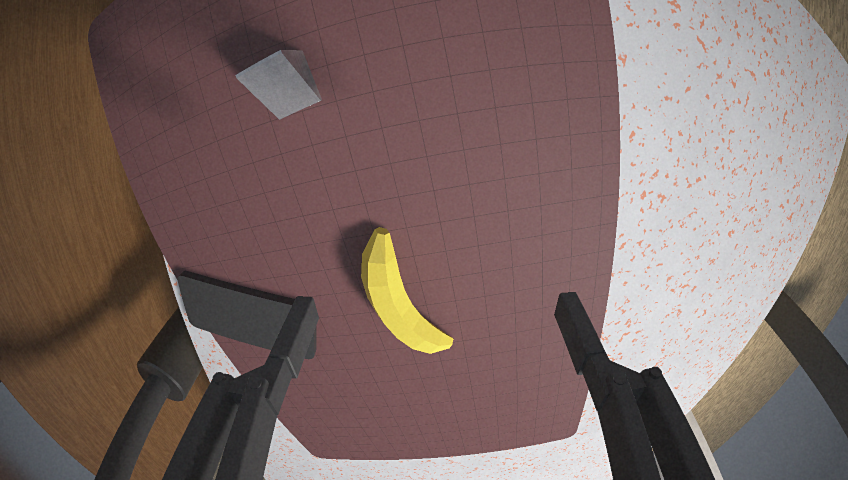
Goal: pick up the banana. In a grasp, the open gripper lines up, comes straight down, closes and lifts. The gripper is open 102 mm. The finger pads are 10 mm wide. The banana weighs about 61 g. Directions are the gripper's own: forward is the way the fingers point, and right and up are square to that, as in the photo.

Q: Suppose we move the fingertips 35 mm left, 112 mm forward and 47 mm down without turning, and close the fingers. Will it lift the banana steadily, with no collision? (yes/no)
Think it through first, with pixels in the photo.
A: Open fingertips: (325, 259) and (456, 257)
Their height above the table: 4 mm
Way in: clear.
The fingers overlap it by 21 mm from their tips.
Width at the pads: 28 mm
Once gripped, the pads press on it about 10° from head-on.
Weight: about 61 g
Center of mass: (400, 306), 43 mm horizontally from the middle of where it's gripped
The pads can hold that.
Answer: yes

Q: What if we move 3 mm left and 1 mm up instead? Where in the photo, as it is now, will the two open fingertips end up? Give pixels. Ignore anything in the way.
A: (310, 305) and (551, 302)

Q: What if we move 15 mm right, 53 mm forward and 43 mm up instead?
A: (360, 168) and (564, 166)

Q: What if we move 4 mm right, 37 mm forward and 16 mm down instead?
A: (348, 285) and (538, 282)

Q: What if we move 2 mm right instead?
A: (321, 307) and (560, 303)

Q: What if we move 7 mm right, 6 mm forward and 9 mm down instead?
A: (339, 314) and (563, 309)

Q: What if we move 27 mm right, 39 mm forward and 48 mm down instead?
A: (395, 327) and (564, 320)

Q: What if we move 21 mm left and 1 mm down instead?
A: (274, 308) and (508, 309)

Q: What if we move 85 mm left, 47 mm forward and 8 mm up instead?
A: (208, 239) and (369, 236)
